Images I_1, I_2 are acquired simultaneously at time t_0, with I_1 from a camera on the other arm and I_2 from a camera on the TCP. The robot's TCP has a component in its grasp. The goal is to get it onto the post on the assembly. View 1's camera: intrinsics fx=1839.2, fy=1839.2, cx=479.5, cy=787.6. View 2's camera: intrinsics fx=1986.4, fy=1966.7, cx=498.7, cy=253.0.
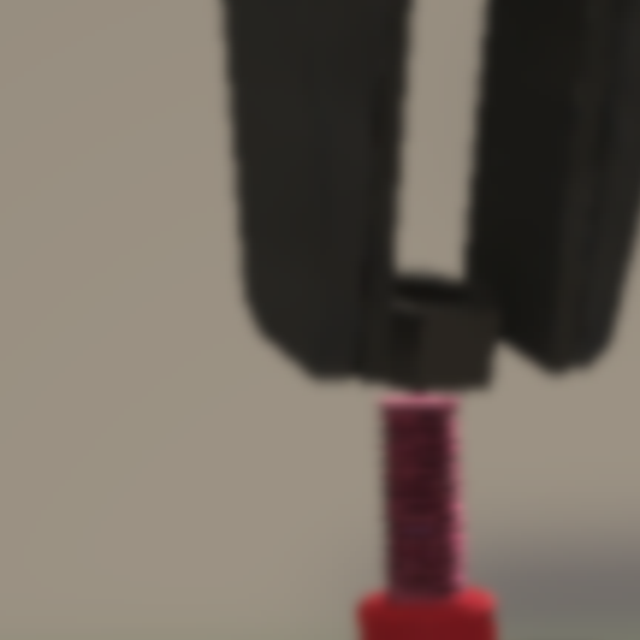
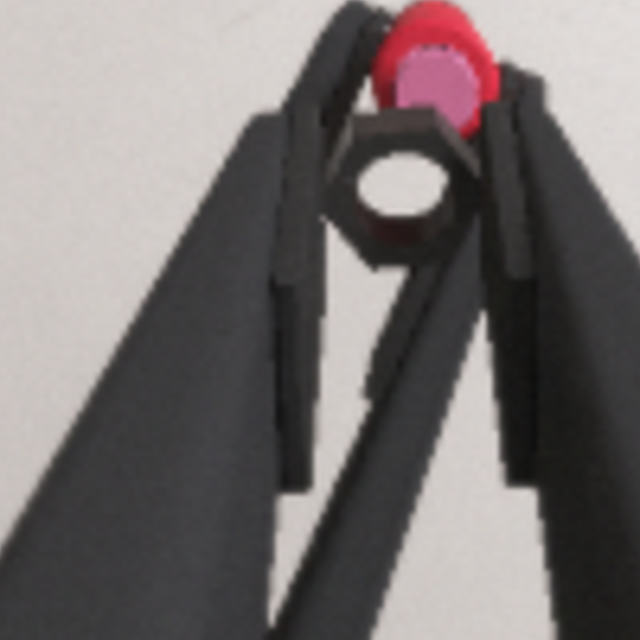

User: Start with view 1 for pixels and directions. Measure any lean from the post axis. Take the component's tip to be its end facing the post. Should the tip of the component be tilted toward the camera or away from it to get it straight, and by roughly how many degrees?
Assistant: Toward the camera, 13°
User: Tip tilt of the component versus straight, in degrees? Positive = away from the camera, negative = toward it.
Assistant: +13°
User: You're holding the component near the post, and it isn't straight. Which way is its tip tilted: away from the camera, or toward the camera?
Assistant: away
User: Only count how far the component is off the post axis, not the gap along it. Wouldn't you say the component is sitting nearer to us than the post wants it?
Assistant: Yes
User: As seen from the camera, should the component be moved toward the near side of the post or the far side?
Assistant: far
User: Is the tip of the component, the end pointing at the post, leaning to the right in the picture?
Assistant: No
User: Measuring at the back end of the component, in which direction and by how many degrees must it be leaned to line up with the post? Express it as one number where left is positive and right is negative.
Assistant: +8°
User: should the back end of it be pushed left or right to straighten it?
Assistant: left
